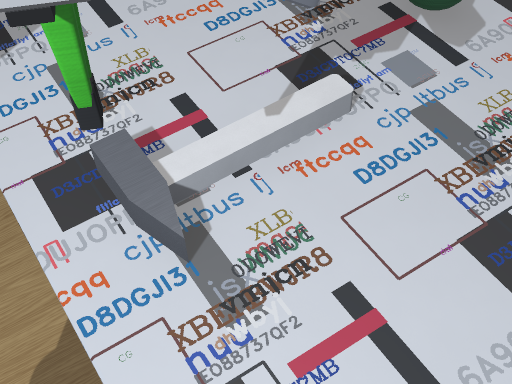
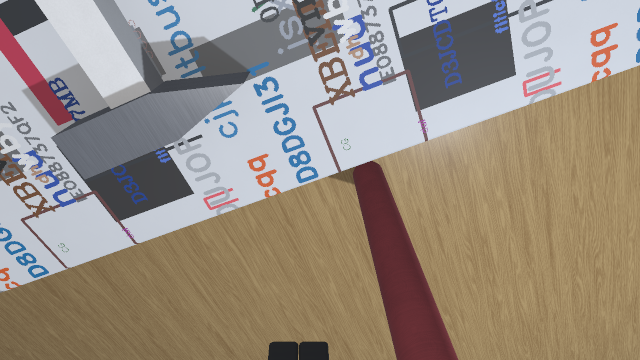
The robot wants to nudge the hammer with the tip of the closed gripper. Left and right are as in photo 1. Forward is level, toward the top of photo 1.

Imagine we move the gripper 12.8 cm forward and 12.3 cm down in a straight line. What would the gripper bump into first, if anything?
Nothing
